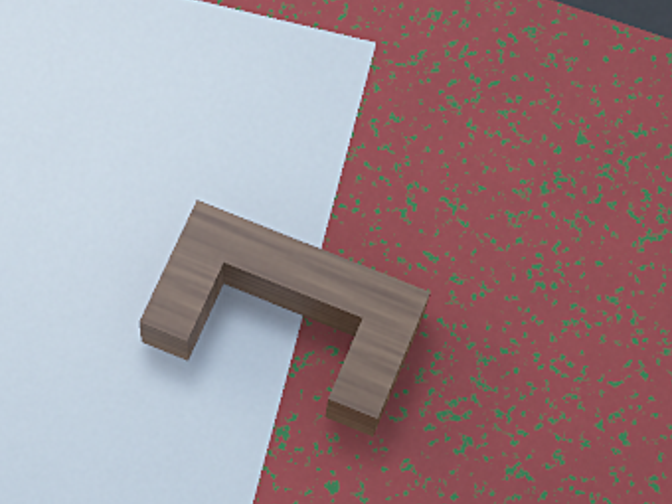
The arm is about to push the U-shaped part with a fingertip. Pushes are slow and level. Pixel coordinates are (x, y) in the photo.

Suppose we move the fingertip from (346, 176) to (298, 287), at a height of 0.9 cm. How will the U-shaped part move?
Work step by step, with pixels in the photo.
In the photo, it goes mostly down.
The center of mass is at (290, 303).
The push's line passes through the center of mass.
Pushing down, through the center of mass, slides it with almost no turn.
Answer: It slides along with almost no turn.
